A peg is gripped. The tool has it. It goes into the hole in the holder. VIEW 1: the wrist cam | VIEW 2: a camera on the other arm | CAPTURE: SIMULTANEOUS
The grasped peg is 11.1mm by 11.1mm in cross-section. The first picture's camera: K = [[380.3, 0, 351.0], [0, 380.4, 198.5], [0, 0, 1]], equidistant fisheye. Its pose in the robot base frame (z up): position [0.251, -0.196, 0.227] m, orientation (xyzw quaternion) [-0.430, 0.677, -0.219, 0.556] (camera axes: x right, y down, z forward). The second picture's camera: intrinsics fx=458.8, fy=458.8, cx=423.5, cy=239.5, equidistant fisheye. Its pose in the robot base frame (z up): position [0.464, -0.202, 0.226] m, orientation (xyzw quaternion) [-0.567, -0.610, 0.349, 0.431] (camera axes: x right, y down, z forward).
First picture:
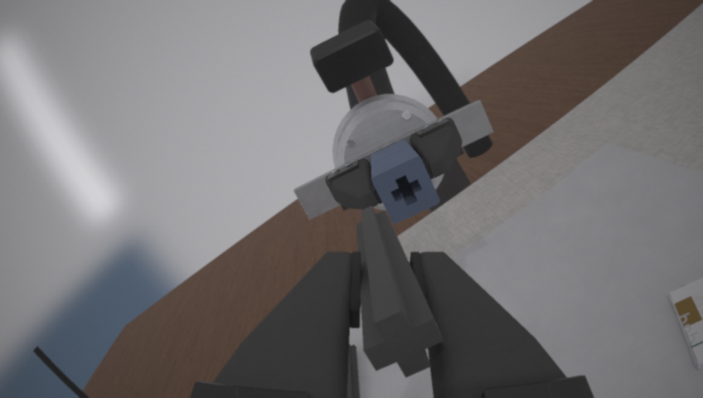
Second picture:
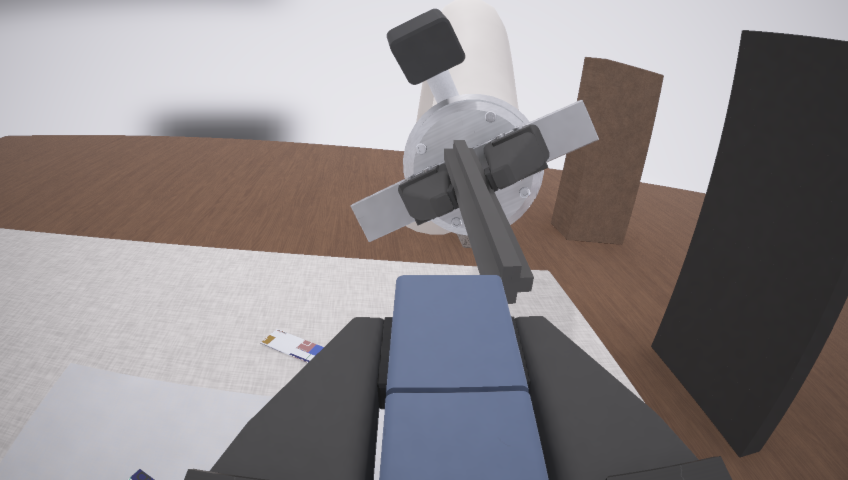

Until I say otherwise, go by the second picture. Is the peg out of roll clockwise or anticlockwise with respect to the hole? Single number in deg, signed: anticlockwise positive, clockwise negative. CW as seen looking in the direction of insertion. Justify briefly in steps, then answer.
Across its leading end, its midline runs from [486, 287] to [532, 284]
Matched to the hole, that would run from [486, 287] to [532, 284]
So it's rolled about 0°
Answer: 0

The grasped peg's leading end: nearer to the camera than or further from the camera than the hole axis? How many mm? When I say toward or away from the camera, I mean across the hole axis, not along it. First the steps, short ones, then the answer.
The second picture: leading end at [509, 285], hole at [447, 317]
The first picture: leading end at [373, 222], hole at [406, 190]
Let g be the gap along the axis, d the offset away from the second picture's camera, and s the offset to the right in the second picture
s ≈ 14.3 mm
In the second picture it looks 6.1 mm out along the axis: 0.62 g - 0.78 d + 0.1 s = 6.1
In the first picture it looks 5.8 mm out along the axis: 0.26 g + 0.95 d - 0.15 s = 5.8
Solving: g = 13.4 mm, d = 4.7 mm
Answer: 4.7 mm further

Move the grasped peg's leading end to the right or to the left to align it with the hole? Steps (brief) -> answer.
Leading end at [509, 285], hole at [447, 317]
Gap along the axis ≈ 13.4 mm
Pushed straight in, it lands at [519, 322]
Its miss has a component of 70.2 px to the right
Scale that way ≈ 4.91 px/mm
Offset = 70.2 / 4.91 = 14.3 mm
Answer: left

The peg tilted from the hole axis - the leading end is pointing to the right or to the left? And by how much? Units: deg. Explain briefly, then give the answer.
Leading end at [509, 285]
50 mm back along its center line: [472, 189]
If it were straight, that would be at [484, 198]
The difference has a component of 10.3 px to the left
At about 3.08 px/mm, that's 10.3 / 3.08 = 3.3 mm
Its back end leans asin(3.3 / 50) = 4° that way, so its leading end points to the right
Answer: 4° right

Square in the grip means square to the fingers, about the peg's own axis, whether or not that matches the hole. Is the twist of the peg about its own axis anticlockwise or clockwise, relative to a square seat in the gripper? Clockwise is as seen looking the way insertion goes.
anticlockwise

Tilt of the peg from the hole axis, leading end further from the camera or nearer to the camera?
further

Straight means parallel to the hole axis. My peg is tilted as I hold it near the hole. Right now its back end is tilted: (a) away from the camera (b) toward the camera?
b

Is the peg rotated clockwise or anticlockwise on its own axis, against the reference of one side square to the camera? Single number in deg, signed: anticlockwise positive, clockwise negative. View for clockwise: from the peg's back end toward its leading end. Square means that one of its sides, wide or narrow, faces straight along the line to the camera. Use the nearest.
23

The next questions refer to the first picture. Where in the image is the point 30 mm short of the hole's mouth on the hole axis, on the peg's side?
[416, 214]

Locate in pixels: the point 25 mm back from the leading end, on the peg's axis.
[378, 241]

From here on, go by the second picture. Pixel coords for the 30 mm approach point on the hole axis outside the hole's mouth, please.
[442, 244]

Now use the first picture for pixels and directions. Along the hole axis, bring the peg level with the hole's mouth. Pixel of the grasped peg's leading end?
[372, 211]
